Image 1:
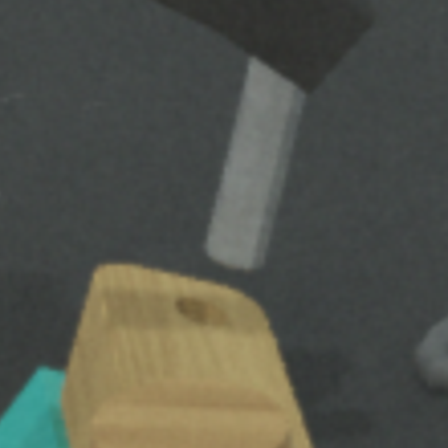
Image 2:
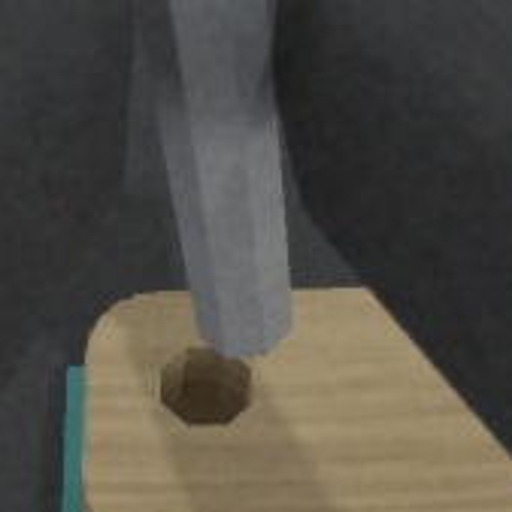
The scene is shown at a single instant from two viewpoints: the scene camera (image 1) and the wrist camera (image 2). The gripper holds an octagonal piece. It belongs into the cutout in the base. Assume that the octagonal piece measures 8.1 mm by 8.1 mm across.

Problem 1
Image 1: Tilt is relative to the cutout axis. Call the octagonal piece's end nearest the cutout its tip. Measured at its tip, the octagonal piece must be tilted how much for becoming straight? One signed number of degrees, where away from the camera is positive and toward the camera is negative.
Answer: +8°

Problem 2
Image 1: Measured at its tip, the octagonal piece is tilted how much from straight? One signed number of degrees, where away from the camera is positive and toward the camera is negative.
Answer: -8°

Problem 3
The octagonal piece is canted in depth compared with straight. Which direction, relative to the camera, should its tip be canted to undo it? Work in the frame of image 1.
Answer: Away from the camera

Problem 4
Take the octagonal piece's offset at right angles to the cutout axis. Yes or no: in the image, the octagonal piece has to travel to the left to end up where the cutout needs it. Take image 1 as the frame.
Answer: Yes

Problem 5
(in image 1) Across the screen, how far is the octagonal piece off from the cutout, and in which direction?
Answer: 2 mm to the right

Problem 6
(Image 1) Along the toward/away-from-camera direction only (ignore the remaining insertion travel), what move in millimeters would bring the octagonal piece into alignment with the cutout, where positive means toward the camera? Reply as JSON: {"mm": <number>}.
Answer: {"mm": -2}

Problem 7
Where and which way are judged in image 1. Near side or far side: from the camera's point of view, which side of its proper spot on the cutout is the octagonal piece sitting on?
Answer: Near side

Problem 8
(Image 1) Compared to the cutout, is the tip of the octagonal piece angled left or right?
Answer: Right.
